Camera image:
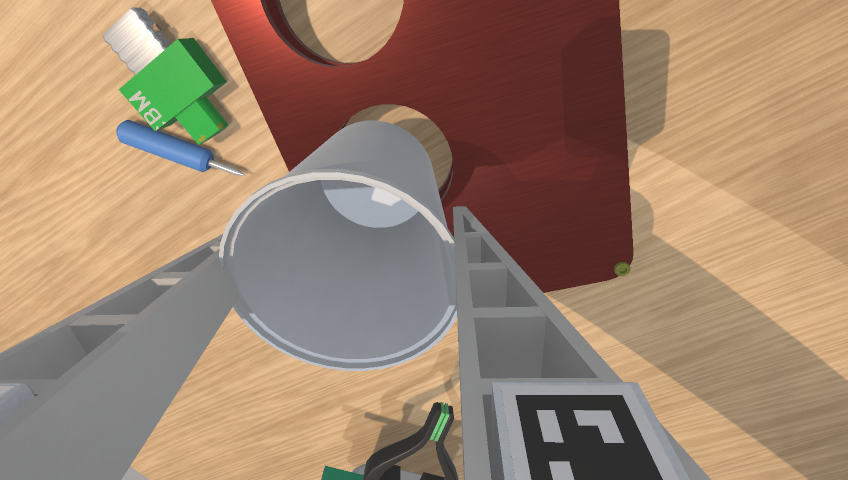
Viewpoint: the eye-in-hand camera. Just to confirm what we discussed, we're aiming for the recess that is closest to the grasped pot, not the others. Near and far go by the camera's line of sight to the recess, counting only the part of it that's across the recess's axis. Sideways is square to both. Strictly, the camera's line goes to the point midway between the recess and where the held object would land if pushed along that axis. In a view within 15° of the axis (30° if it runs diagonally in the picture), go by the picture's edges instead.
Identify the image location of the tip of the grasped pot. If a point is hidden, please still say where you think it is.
(375, 178)

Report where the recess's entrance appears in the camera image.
(391, 168)

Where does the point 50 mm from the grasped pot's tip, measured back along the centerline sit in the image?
(355, 245)

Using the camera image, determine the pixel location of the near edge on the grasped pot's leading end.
(397, 125)

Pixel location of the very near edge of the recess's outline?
(415, 110)

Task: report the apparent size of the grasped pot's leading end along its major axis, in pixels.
116 px

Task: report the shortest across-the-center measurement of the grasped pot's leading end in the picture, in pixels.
106 px

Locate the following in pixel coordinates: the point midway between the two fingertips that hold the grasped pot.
(360, 224)

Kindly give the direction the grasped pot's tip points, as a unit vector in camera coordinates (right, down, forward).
[0.04, -0.51, 0.86]

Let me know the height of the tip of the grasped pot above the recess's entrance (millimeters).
12.3 mm

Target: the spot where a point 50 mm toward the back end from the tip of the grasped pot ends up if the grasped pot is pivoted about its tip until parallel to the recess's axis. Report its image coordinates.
(349, 238)

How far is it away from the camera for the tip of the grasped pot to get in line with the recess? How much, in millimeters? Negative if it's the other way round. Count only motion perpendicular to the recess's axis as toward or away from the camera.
-2.0

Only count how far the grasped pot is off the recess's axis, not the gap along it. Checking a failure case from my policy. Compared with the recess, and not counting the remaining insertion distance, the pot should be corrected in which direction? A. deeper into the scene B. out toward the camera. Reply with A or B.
B

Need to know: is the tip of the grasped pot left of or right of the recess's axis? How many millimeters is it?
left, 4.1 mm

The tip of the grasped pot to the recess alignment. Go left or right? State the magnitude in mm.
right, 4.1 mm

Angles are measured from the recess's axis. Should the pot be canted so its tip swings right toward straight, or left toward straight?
Right

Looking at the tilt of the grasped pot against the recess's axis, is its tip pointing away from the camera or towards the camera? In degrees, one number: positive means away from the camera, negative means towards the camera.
-1.8
